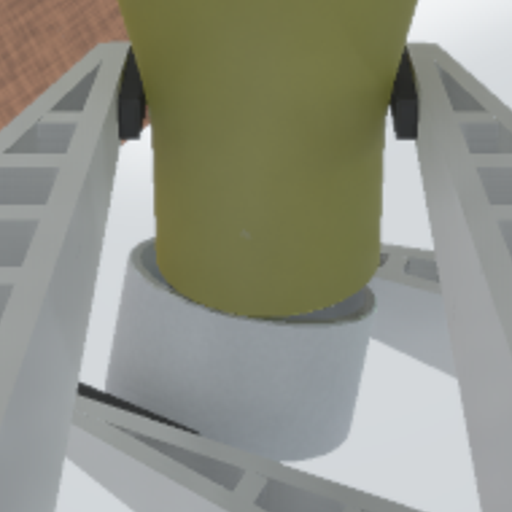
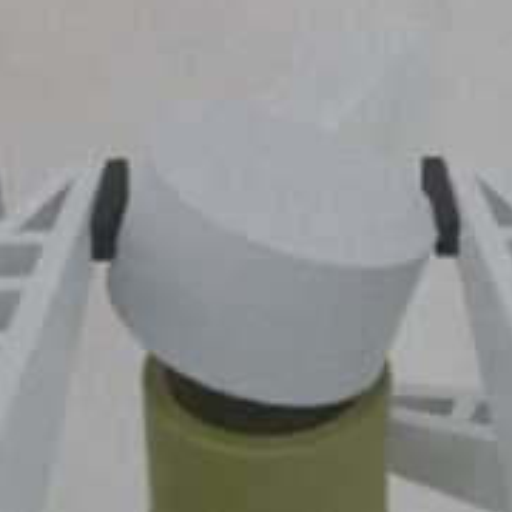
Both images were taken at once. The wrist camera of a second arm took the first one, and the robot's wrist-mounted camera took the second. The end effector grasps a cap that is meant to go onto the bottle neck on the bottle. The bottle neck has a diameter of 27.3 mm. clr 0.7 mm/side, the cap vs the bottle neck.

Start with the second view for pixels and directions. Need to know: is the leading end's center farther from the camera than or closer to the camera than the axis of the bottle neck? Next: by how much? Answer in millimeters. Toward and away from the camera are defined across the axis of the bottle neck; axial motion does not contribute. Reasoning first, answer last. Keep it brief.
The second view: leading end at [247, 312], bottle neck at [266, 366]
The first view: leading end at [253, 274], bottle neck at [268, 253]
Let g be the gap along the axis, d the offset away from the second view's camera, and s the offset to the right in the second view
s ≈ -2.1 mm
In the second view it looks 5.8 mm out along the axis: 0.78 g + 0.63 d + 0.01 s = 5.8
In the first view it looks 2.6 mm out along the axis: 0.84 g - 0.23 d + 0.49 s = 2.6
Solving: g = 5.1 mm, d = 2.9 mm
Answer: farther, 2.9 mm
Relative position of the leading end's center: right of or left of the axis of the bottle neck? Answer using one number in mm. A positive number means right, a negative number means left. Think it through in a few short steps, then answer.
Leading end at [247, 312], bottle neck at [266, 366]
Gap along the axis ≈ 5.1 mm
Pushed straight on, it lands at [247, 349]
Its miss has a component of 18.8 px left
Scale that way ≈ 9.11 px/mm
Offset = 18.8 / 9.11 = 2.1 mm
Answer: -2.1
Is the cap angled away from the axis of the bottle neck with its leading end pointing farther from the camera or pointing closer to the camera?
closer
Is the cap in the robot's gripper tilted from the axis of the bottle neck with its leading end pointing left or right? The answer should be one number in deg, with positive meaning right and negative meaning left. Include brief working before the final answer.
Leading end at [247, 312]
10 mm back along its center line: [274, 235]
If it were straight, that would be at [245, 235]
The difference has a component of 29.5 px right
At about 9.44 px/mm, that's 29.5 / 9.44 = 3.1 mm
Its tail end leans asin(3.1 / 10) = 18° that way, so its leading end points left
Answer: -18
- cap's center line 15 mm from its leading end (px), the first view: [231, 386]
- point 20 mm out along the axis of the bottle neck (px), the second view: [265, 211]
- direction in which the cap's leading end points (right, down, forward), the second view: [-0.31, 0.87, 0.39]
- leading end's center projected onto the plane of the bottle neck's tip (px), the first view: [253, 240]
